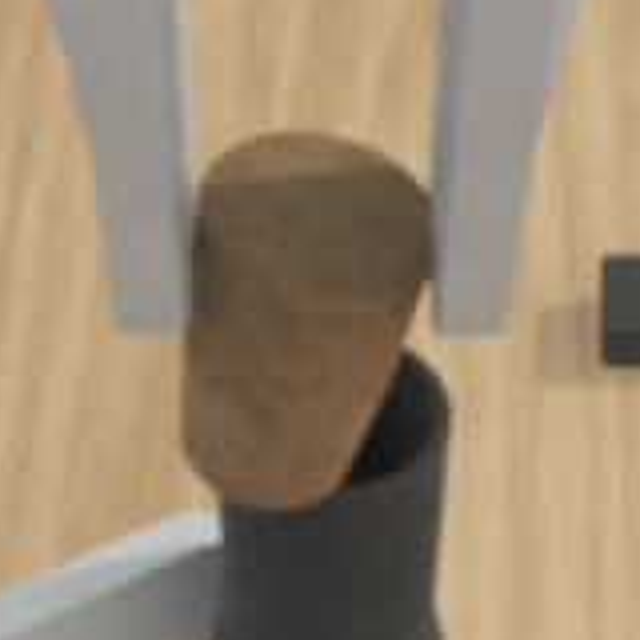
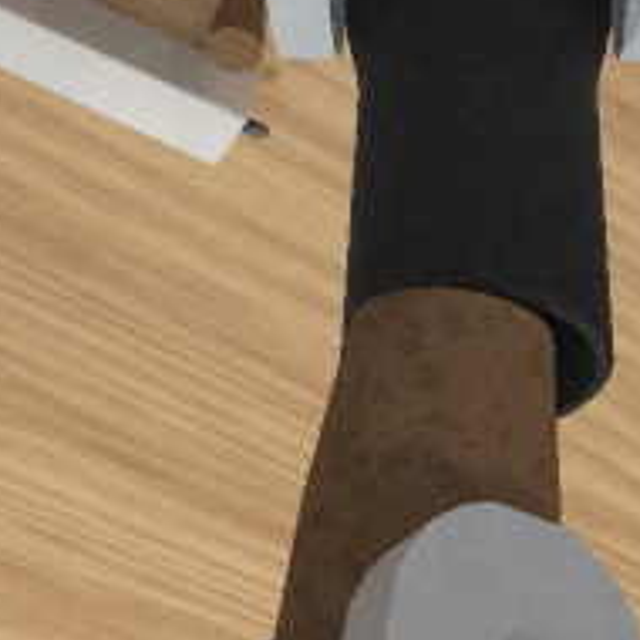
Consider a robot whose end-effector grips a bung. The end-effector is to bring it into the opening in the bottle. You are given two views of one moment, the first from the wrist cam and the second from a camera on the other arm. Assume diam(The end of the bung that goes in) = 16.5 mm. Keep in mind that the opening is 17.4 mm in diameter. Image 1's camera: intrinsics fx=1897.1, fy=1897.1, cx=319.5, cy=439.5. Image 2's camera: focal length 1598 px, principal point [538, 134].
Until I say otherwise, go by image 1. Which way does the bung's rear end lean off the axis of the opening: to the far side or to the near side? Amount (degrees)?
0°

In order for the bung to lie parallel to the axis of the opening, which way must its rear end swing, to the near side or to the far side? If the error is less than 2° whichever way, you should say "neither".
neither

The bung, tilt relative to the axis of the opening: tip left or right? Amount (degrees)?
Left, 10°

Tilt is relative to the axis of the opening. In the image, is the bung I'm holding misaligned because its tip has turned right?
No

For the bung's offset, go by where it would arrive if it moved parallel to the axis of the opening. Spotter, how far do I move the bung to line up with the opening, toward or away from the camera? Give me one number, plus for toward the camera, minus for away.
-5.9 mm

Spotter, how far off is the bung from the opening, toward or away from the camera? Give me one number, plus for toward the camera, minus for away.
+5.9 mm

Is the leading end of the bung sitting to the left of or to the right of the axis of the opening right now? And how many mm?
Left, 5.6 mm

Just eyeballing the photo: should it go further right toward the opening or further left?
It should go further right.
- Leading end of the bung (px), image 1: [265, 442]
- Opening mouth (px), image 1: [333, 407]
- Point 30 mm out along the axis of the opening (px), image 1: [339, 124]
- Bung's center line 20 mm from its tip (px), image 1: [308, 261]
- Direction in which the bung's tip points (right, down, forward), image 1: [-0.18, 0.66, 0.73]
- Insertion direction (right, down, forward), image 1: [-0.01, 0.66, 0.75]
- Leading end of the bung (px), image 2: [452, 334]
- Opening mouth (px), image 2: [477, 368]
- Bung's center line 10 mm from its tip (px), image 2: [436, 475]
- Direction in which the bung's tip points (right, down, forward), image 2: [0.07, -0.84, 0.54]
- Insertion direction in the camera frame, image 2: [-0.02, -0.76, 0.65]
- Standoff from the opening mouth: 2.3 mm
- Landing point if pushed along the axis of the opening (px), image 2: [452, 305]
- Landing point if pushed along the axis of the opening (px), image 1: [265, 461]
